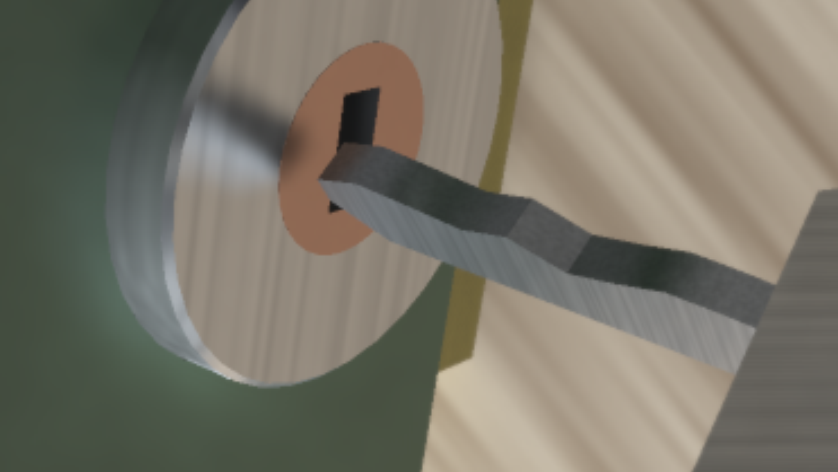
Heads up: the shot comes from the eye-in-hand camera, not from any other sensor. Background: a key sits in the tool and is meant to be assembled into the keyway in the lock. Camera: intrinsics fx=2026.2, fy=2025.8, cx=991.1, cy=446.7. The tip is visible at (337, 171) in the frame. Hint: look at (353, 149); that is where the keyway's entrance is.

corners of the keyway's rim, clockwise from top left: (343, 94), (380, 86), (363, 202), (327, 213)
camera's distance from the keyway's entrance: 11.9 cm
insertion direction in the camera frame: [-0.90, -0.37, 0.24]
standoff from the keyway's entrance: 1.7 mm
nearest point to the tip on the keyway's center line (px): (378, 159)
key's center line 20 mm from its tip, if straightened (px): (657, 301)
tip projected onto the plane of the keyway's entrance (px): (311, 161)
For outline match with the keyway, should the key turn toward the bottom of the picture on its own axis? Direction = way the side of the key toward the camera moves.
no
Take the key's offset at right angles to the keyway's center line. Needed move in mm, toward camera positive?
-3.3 mm
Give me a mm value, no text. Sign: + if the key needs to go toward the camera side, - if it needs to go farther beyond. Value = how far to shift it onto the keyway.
-3.3
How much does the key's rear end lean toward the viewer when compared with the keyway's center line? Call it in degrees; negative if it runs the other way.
1
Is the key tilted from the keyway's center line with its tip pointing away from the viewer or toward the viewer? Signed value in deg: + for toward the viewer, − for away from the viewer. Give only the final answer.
-1
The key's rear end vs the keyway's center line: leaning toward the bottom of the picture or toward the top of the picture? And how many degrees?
up, 1°
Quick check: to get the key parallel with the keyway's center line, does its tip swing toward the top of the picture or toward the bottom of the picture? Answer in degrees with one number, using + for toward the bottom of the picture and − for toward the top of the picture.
-1
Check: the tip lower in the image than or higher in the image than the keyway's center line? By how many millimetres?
lower, 1.4 mm
